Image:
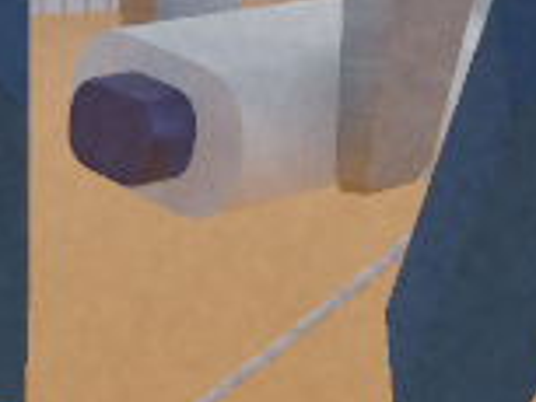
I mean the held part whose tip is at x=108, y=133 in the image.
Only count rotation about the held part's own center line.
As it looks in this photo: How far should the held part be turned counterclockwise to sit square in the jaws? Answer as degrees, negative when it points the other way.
+12
